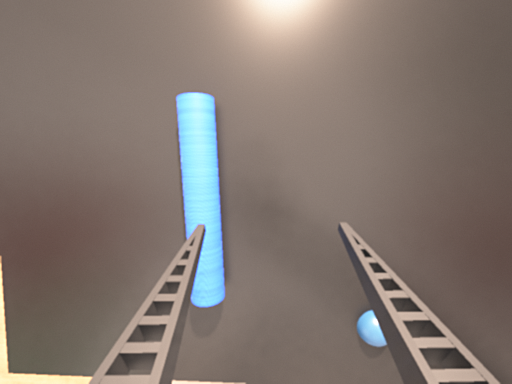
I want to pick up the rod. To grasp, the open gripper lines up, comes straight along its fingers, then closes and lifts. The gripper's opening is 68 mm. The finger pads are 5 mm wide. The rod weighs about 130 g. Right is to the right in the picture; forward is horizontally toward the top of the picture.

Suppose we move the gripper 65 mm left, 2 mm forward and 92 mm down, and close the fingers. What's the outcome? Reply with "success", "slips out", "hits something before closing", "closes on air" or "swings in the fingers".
success

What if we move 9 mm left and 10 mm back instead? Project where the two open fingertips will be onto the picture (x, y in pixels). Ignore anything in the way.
[187, 246] and [319, 244]

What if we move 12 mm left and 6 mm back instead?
[183, 239] and [315, 238]
